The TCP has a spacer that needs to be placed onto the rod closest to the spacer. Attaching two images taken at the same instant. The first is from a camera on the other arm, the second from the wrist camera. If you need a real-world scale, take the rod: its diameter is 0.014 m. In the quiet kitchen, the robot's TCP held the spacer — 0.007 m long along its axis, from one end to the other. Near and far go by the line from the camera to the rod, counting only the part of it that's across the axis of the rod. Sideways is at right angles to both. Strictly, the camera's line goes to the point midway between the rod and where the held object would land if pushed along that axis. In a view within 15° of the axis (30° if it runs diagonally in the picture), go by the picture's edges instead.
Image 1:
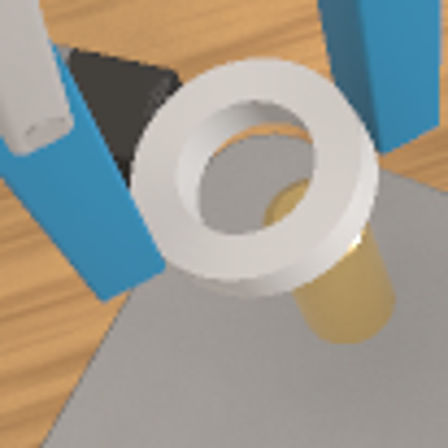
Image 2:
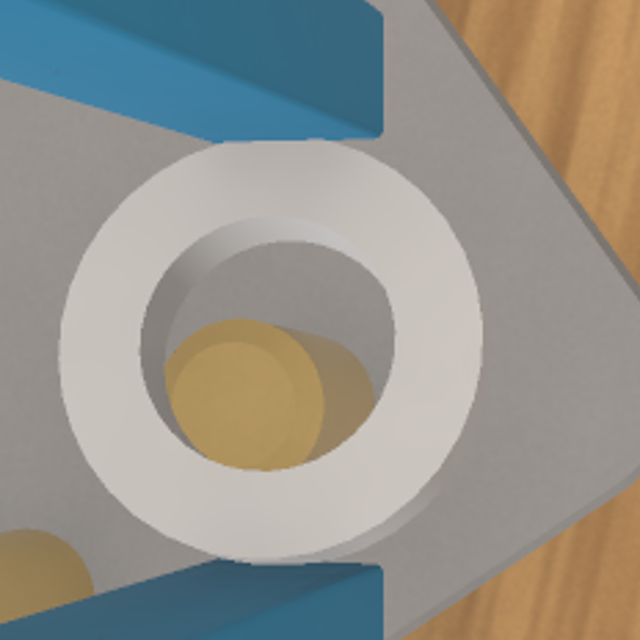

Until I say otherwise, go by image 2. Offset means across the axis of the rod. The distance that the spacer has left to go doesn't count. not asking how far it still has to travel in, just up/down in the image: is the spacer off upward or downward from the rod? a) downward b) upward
b
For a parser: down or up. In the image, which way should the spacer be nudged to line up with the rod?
down
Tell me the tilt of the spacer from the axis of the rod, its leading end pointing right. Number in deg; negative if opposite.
-1
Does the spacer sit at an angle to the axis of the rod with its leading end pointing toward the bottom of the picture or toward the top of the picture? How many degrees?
down, 10 deg
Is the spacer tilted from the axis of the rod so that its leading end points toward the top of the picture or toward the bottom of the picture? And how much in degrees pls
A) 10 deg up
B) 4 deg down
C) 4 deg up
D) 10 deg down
D
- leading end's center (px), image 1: [265, 187]
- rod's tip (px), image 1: [311, 216]
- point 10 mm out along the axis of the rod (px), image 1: [296, 181]
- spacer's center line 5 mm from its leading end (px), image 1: [251, 173]
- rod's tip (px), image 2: [233, 405]
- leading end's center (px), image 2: [284, 360]
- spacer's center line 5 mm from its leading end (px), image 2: [271, 347]
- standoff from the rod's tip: 3.9 mm
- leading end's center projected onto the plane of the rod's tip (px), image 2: [294, 362]
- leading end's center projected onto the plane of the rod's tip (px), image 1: [271, 201]
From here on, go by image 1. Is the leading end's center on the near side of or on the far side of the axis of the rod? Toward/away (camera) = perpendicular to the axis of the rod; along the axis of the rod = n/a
far side
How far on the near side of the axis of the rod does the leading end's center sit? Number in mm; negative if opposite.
-4.5
